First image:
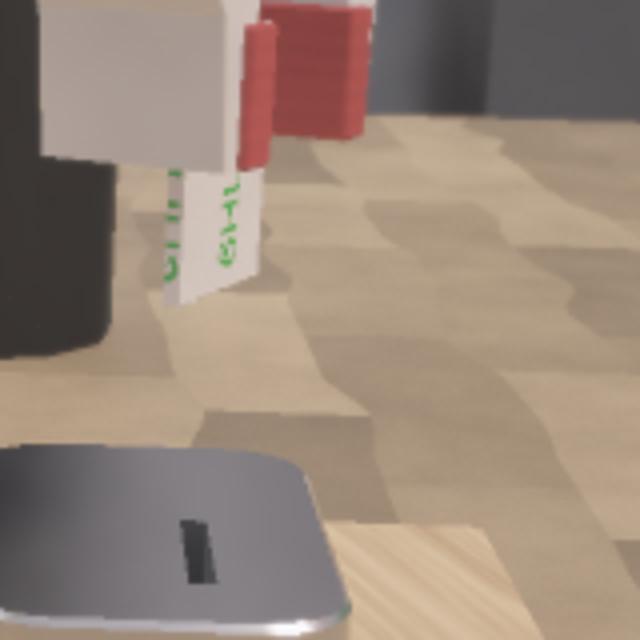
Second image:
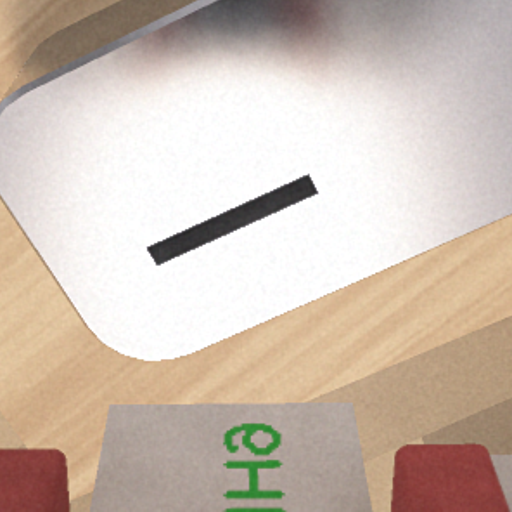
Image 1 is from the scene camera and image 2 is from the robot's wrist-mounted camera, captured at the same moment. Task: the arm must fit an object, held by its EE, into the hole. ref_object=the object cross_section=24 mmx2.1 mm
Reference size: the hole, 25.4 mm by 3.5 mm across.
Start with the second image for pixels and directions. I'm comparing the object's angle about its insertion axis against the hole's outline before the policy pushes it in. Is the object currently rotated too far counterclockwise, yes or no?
No.
